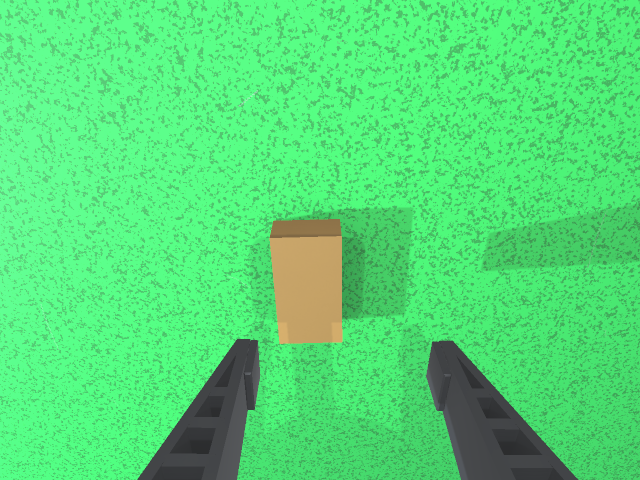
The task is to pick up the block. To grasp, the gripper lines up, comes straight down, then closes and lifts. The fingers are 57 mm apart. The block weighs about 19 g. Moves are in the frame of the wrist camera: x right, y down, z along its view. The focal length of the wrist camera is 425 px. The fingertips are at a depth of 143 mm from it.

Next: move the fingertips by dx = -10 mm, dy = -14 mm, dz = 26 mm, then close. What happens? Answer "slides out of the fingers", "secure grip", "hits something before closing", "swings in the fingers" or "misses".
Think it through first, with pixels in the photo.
Open fingertips: [242, 303] and [386, 304]
Their height above the table: 18 mm
Way in: clear.
Between the pads: nothing. They close 3 mm short of it.
Answer: misses

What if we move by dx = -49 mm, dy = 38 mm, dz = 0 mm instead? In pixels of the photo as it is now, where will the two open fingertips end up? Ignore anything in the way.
[111, 471] and [281, 471]

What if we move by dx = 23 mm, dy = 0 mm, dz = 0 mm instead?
[327, 357] and [496, 358]
